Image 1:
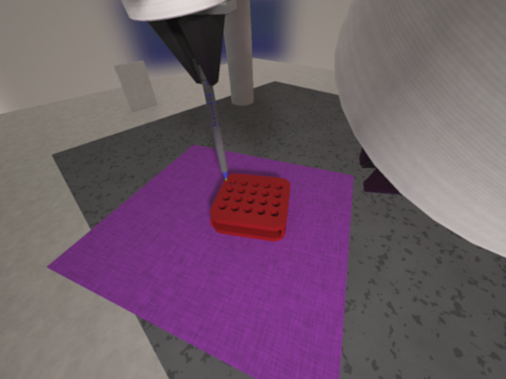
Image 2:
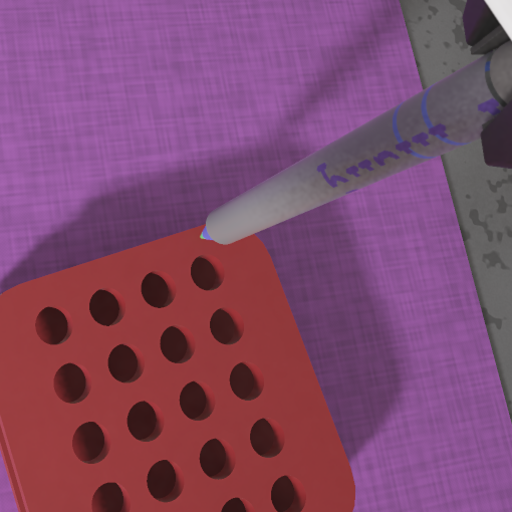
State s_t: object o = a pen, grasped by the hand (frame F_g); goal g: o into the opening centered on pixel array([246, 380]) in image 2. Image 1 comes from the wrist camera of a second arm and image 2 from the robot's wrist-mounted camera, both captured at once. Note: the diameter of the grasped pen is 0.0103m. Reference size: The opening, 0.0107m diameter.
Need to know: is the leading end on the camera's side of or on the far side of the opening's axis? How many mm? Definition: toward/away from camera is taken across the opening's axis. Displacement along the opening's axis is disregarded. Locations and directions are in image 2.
4 mm to the camera's side

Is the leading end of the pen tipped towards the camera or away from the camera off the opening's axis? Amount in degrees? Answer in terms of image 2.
4 degrees away

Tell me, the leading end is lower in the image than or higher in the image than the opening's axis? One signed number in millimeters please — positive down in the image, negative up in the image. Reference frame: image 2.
-43
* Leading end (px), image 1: (226, 180)
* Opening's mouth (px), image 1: (255, 184)
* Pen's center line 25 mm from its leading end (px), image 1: (223, 166)
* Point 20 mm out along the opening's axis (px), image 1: (255, 173)
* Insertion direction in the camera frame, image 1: [0.03, 0.75, 0.66]
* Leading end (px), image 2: (201, 236)
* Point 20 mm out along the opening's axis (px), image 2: (279, 382)
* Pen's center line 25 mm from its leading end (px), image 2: (231, 221)
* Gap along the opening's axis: 0 mm
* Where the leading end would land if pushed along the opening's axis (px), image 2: (201, 236)
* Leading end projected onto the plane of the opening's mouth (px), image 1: (226, 180)
